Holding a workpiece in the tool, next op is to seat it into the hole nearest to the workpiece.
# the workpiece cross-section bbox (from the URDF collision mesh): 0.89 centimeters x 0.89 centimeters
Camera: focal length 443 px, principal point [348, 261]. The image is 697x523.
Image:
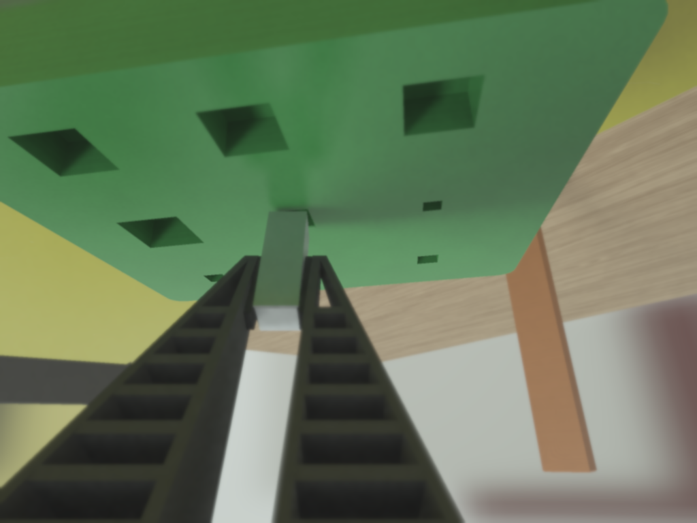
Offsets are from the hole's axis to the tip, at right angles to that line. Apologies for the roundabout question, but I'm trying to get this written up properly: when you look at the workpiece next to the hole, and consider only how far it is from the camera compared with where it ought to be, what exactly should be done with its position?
Move it farther from the camera

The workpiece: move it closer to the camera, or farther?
Farther

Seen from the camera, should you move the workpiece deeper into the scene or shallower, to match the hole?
Deeper

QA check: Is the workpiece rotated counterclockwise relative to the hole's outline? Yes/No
No

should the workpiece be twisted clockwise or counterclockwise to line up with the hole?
counterclockwise

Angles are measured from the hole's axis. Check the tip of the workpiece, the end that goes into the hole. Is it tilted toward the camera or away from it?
Away from it

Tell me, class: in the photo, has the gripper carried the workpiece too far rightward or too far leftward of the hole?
It has carried it too far leftward.

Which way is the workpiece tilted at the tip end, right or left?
Right

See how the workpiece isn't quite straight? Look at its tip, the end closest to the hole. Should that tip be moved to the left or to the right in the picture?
Left

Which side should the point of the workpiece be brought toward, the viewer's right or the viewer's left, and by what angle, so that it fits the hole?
The viewer's left, 4.5°
